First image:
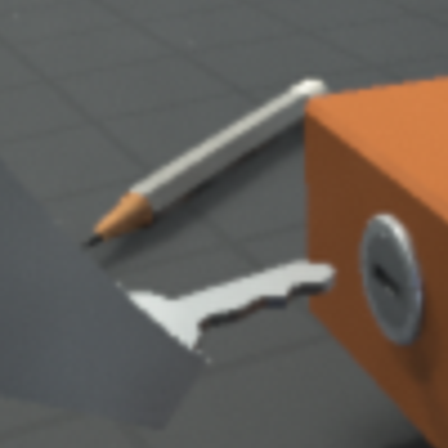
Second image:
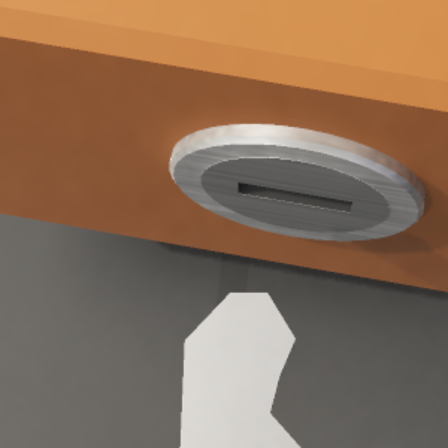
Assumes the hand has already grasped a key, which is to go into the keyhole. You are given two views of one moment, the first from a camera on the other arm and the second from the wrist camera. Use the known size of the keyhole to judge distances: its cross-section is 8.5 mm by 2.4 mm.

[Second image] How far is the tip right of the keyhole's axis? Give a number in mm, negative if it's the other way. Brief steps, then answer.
Tip at (248, 297), keyhole at (294, 197)
Gap along the axis ≈ 8.3 mm
Pushed straight in, it lands at (270, 181)
Its miss has a component of 26.1 px left
Scale that way ≈ 13.73 px/mm
Offset = 26.1 / 13.73 = 1.9 mm
Answer: -1.9

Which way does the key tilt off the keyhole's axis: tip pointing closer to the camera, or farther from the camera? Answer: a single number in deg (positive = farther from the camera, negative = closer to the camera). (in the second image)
1

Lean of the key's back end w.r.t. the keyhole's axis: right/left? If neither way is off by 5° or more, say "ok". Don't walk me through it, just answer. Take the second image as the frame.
Right

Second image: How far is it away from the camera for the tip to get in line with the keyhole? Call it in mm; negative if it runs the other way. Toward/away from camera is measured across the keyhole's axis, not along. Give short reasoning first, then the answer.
The second image: tip at (248, 297), keyhole at (294, 197)
The first image: tip at (329, 273), keyhole at (387, 281)
Let g be the gap along the axis, d the offset away from the second image's camera, and s the offset to the right in the second image
s ≈ -1.9 mm
In the second image it looks 7.0 mm out along the axis: 0.94 g + 0.34 d = 7.0
In the first image it looks -2.9 mm across the axis (down is positive): 0.84 d + 0.54 s = -2.9
Solving: g = 8.3 mm, d = -2.2 mm
Answer: 2.2
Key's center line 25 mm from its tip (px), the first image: (175, 323)
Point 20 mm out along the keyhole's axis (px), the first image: (258, 311)
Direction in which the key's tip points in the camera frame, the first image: [0.75, -0.30, 0.59]
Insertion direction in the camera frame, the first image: [0.86, -0.24, 0.46]
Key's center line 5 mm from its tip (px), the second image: (248, 375)
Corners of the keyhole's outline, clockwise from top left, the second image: (238, 181), (352, 201), (349, 212), (238, 193)
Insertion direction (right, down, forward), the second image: [0.16, -0.83, 0.53]
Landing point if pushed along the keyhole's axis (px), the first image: (382, 262)

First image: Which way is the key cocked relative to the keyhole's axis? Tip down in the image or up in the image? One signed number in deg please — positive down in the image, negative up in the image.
-4

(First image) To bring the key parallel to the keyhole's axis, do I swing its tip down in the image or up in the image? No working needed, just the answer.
Down
